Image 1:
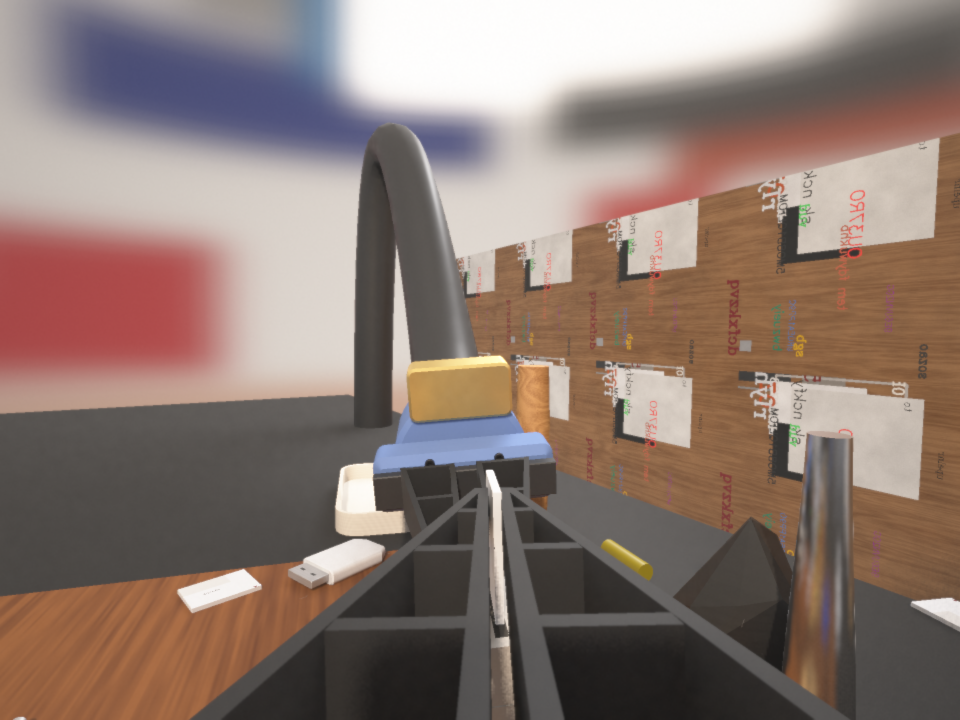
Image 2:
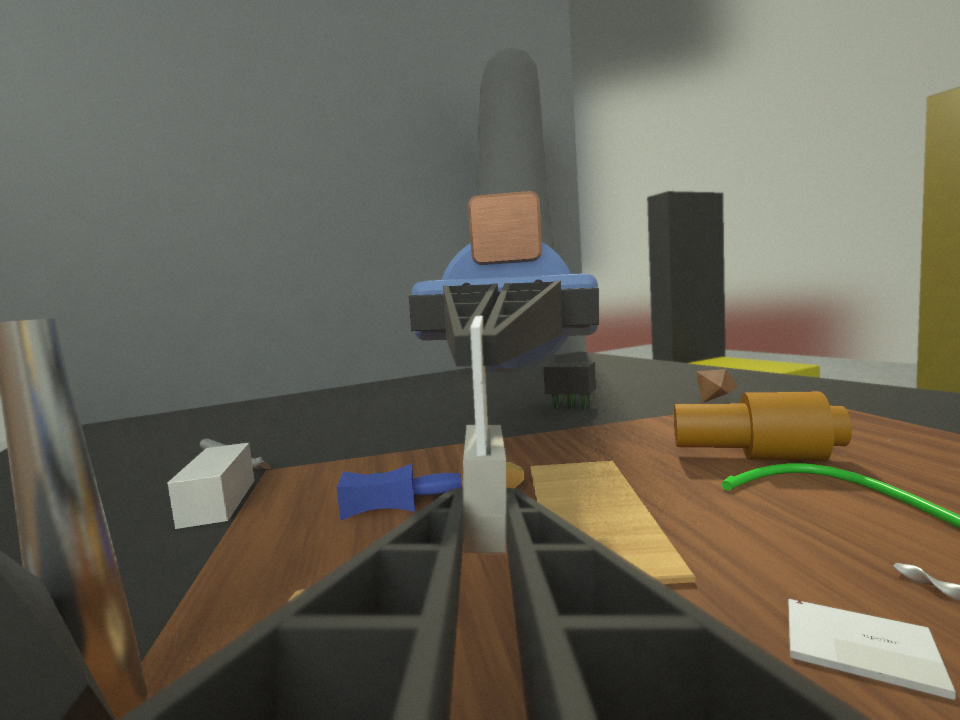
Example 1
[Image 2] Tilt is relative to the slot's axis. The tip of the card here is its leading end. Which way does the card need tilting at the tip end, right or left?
Left
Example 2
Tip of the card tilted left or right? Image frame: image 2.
Right
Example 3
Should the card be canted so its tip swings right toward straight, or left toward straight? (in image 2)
Left
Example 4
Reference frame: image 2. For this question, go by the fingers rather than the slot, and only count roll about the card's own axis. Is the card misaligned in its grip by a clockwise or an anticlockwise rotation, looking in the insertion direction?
Anticlockwise
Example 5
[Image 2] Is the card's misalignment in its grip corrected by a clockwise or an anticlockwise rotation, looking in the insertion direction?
Clockwise
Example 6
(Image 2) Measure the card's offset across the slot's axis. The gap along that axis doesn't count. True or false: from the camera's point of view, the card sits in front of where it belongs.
True
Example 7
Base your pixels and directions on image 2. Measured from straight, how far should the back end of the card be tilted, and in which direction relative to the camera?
3.0°, away from the camera
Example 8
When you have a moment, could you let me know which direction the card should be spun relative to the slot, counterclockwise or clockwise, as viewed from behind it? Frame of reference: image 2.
Counterclockwise
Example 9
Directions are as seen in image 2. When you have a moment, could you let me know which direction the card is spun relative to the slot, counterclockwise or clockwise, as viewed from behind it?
Clockwise
